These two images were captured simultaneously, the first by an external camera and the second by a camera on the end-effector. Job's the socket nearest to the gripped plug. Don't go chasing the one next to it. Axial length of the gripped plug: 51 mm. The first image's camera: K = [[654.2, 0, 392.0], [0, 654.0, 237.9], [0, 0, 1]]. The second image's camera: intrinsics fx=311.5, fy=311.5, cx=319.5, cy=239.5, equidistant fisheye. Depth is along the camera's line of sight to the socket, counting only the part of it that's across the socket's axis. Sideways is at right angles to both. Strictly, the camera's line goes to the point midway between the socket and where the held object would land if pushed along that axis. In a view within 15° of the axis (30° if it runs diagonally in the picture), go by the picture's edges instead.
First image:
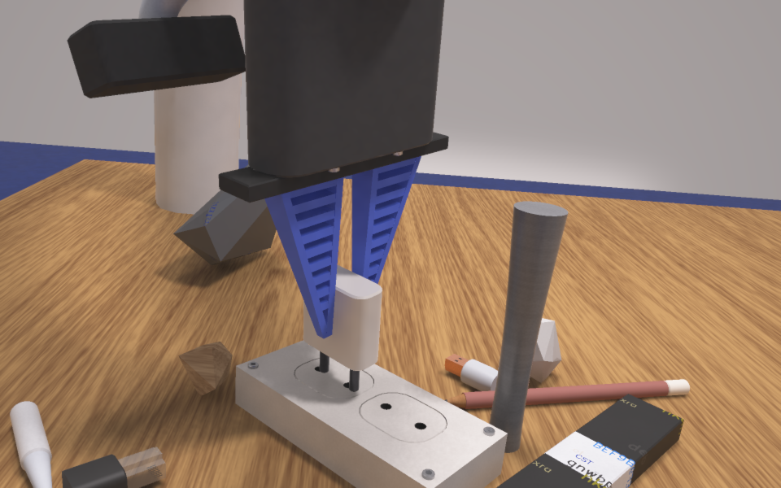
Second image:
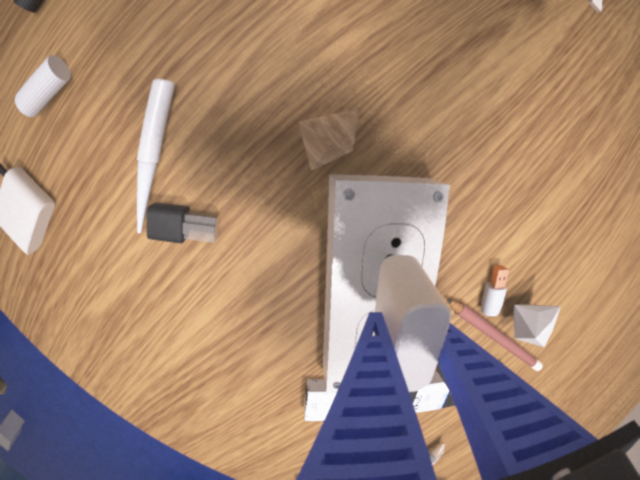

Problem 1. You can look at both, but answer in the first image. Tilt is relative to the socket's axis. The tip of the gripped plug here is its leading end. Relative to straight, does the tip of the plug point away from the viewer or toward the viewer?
away
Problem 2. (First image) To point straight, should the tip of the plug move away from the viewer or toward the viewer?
toward
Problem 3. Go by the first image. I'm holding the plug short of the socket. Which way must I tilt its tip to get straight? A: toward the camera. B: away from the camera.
A
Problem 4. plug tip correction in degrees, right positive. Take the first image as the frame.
-2
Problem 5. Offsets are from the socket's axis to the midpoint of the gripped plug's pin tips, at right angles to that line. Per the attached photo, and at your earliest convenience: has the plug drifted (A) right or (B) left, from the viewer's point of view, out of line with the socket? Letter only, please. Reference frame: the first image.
A
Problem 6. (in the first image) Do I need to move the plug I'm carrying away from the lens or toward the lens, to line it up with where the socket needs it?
I need to move it away from the lens.
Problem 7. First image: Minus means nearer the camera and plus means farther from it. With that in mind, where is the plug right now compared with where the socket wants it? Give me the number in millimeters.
-6.4 mm
